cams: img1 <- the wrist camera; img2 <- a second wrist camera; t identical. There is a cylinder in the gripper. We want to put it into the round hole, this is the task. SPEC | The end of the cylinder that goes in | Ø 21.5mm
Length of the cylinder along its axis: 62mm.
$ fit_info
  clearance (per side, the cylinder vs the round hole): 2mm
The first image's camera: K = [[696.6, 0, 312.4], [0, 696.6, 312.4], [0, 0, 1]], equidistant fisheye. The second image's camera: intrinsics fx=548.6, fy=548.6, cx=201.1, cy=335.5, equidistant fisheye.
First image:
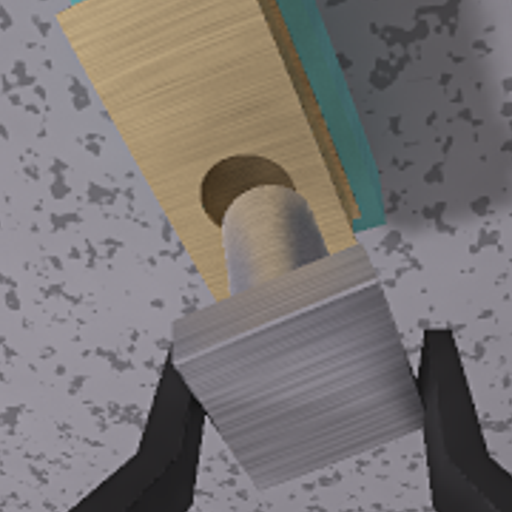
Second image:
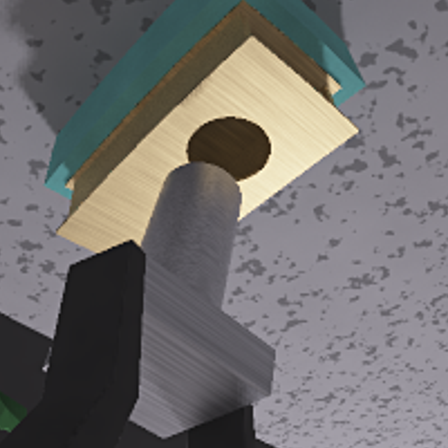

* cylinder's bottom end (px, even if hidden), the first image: (267, 224)
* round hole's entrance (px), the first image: (247, 197)
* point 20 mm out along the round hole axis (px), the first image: (241, 241)
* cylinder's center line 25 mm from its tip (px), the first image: (282, 279)
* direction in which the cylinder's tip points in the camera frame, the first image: [-0.17, -0.55, 0.82]
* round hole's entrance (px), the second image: (228, 151)
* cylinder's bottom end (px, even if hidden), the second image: (203, 191)
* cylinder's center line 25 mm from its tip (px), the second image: (185, 254)
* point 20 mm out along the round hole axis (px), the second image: (233, 196)
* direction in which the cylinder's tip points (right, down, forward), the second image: [0.17, -0.78, 0.61]
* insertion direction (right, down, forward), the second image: [-0.03, -0.84, 0.54]
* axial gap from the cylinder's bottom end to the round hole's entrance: 21.3 mm
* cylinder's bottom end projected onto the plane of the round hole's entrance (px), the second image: (200, 143)
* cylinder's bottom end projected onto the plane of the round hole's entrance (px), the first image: (272, 177)
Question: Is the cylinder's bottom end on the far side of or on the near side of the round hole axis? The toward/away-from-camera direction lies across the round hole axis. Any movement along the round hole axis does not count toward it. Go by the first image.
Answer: near side
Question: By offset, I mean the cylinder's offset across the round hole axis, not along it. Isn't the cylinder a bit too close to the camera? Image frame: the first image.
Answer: Yes
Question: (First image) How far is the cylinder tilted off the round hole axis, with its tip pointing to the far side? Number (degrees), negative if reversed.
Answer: 9
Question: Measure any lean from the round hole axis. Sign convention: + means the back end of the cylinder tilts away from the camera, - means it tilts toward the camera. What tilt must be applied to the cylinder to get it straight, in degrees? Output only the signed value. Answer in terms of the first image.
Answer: +9
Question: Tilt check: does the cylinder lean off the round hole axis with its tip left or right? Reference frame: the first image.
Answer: left
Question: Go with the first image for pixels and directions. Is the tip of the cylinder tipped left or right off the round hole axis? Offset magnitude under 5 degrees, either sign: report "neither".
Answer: left
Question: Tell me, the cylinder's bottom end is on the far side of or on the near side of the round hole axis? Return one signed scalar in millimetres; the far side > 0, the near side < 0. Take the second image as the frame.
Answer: -3.7
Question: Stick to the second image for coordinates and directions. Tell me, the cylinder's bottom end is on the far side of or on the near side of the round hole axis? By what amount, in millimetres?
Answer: 3.7 mm to the near side
